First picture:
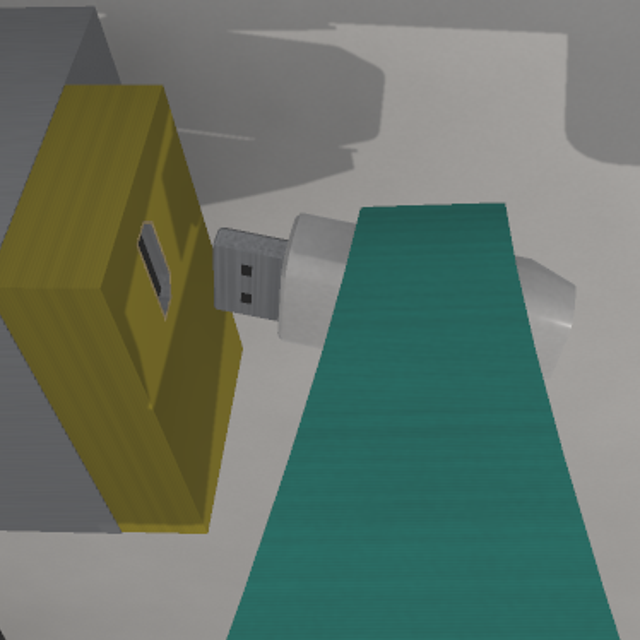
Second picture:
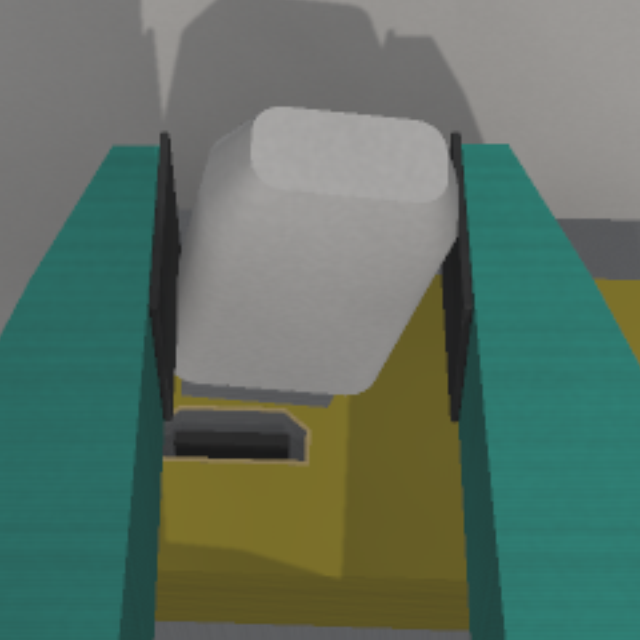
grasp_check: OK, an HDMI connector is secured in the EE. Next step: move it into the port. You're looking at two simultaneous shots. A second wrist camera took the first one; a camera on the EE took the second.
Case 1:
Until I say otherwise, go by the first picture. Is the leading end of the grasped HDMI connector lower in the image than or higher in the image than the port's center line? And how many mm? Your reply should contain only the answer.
higher, 0.3 mm
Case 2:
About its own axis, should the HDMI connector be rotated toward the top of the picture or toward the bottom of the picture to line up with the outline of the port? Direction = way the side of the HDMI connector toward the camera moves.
up
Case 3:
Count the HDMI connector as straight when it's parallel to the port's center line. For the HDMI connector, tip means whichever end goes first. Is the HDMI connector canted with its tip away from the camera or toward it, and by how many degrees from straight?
Tip toward the camera, 5°
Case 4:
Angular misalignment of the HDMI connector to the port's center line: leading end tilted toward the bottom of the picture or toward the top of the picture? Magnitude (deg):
up, 11°
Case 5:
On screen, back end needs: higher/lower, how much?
Higher, 11°
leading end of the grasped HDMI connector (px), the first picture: [217, 263]
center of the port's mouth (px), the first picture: [156, 265]
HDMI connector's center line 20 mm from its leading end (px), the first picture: [371, 294]
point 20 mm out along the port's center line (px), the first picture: [314, 266]
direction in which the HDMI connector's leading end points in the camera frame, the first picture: [-0.98, -0.20, 0.01]
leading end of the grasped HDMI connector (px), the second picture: [255, 380]
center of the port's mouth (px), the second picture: [230, 434]
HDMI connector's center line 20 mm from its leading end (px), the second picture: [292, 292]
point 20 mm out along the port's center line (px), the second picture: [222, 332]
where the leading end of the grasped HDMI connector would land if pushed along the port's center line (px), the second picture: [257, 413]
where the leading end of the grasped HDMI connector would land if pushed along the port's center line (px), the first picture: [164, 263]
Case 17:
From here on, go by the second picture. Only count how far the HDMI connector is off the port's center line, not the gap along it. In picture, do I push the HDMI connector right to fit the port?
No
